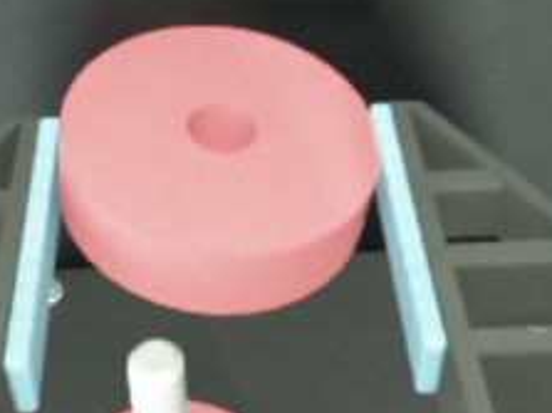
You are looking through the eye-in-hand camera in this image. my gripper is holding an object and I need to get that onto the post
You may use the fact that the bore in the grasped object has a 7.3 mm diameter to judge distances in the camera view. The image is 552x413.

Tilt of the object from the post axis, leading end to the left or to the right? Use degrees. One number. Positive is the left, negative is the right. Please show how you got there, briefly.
Leading end at (212, 186)
10 mm back along its center line: (223, 119)
If it were straight, that would be at (209, 118)
The difference has a component of 13.5 px to the right
At about 9.72 px/mm, that's 13.5 / 9.72 = 1.4 mm
Its rear end leans asin(1.4 / 10) = 8° that way, so its leading end points to the left
Final answer: 8

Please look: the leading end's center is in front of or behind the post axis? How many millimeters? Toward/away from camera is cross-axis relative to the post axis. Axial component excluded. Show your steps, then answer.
Leading end at (212, 186), post at (155, 357)
Gap along the axis ≈ 25.3 mm
Pushed straight on, it lands at (218, 328)
Its miss has a component of 23.1 px away from the viewer
Scale that way ≈ 7.13 px/mm
Offset = 23.1 / 7.13 = 3.2 mm
Final answer: behind, 3.2 mm

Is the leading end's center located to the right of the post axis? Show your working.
Leading end at (212, 186), post at (155, 357)
Gap along the axis ≈ 25.3 mm
Pushed straight on, it lands at (218, 328)
Its miss has a component of 65.2 px to the right
Scale that way ≈ 8.25 px/mm
Offset = 65.2 / 8.25 = 7.9 mm
Final answer: yes

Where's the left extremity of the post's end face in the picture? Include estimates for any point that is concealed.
(136, 359)

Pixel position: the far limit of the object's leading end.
(201, 83)

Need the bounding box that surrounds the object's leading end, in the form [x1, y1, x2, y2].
[58, 83, 362, 315]

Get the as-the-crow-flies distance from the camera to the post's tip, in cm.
13.2 cm

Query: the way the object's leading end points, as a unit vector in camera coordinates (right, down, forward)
[-0.12, 0.80, 0.59]

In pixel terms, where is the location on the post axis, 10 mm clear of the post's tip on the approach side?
(149, 305)
